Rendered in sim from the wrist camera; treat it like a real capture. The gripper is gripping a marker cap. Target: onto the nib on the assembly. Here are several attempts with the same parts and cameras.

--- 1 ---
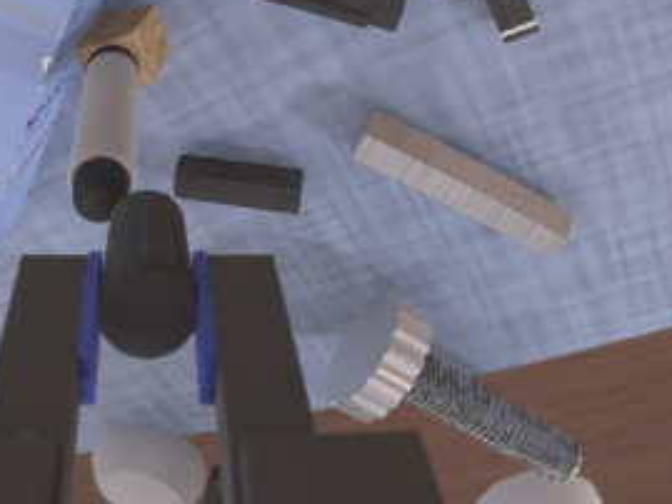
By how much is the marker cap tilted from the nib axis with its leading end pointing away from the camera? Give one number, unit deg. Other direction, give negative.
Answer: 15.6

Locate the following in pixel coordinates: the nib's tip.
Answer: (98, 214)

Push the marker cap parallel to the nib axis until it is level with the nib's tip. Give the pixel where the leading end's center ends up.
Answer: (147, 218)

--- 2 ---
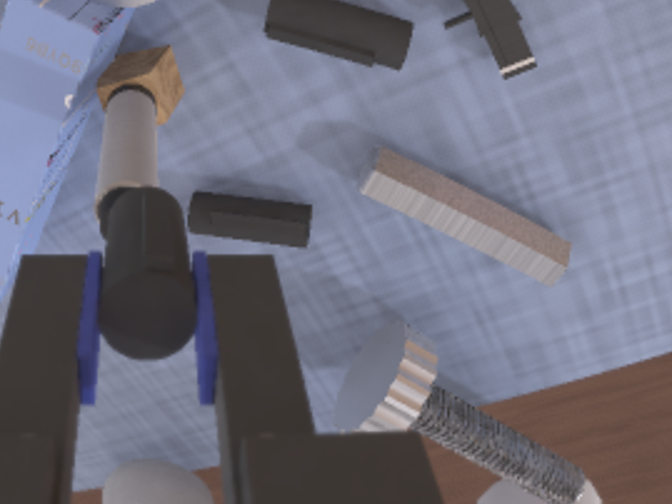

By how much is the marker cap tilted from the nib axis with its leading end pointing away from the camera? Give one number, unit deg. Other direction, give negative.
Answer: 10.1

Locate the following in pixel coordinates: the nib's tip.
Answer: (124, 240)

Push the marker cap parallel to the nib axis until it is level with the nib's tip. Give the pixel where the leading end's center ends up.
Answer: (146, 206)

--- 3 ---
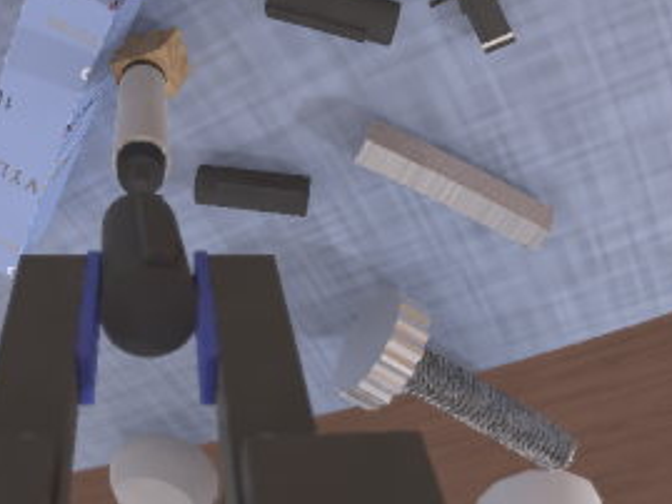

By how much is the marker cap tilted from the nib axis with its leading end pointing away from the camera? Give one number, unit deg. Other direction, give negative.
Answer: 12.2

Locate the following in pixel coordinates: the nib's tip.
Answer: (140, 185)

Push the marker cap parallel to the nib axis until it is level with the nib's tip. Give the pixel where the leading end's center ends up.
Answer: (140, 166)

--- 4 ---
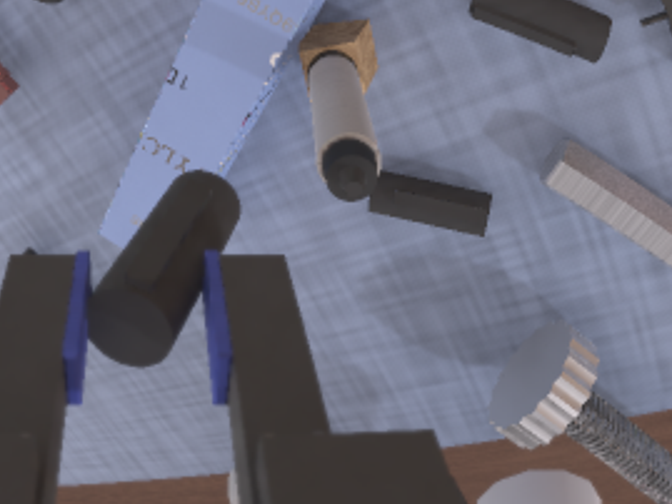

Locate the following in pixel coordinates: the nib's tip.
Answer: (353, 189)

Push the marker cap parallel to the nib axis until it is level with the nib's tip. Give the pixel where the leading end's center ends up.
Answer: (209, 175)

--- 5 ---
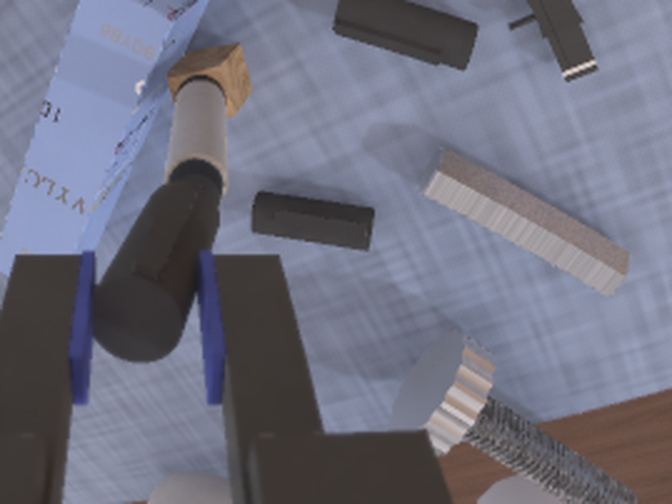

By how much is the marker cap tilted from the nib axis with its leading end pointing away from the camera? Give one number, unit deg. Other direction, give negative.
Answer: 3.6

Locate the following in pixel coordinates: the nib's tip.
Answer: (194, 208)

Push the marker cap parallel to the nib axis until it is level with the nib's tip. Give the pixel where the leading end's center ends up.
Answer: (184, 191)

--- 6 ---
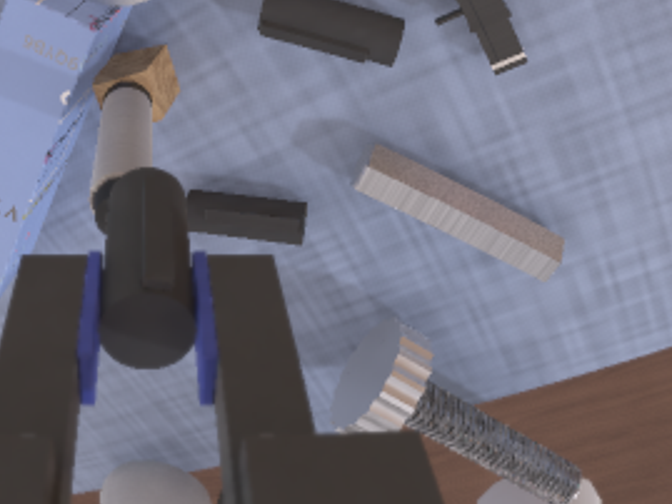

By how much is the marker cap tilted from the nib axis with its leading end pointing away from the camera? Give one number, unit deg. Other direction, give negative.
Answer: -1.0

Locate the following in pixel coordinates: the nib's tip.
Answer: (119, 229)

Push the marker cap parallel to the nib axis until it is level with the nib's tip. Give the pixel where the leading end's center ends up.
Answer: (147, 179)

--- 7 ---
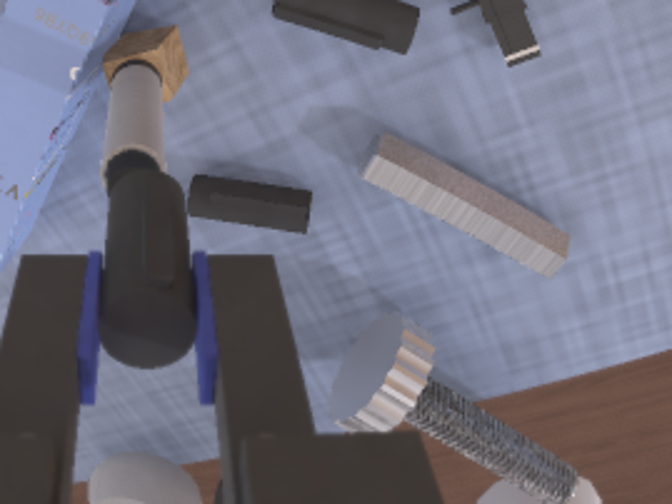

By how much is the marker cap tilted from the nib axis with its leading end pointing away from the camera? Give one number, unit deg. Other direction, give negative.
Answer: 0.0

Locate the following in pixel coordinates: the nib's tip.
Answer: (132, 201)

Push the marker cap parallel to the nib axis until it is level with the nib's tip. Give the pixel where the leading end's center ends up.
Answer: (147, 182)

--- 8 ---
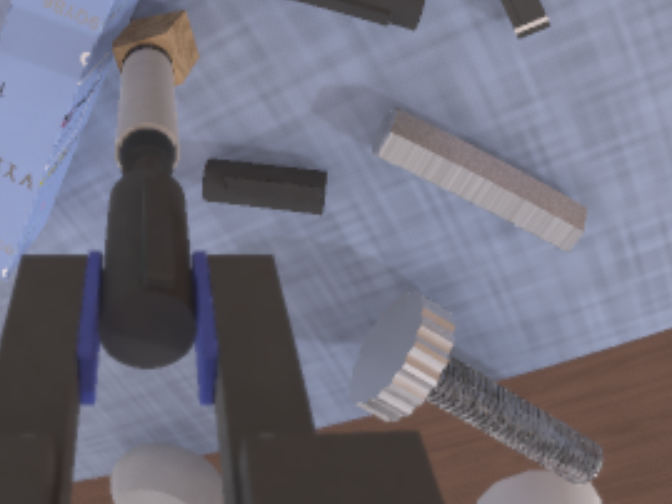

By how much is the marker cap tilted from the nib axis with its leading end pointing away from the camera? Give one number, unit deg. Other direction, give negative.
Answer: 0.0

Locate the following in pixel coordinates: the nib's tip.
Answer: (147, 178)

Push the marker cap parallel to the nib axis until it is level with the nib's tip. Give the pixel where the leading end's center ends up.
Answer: (147, 178)
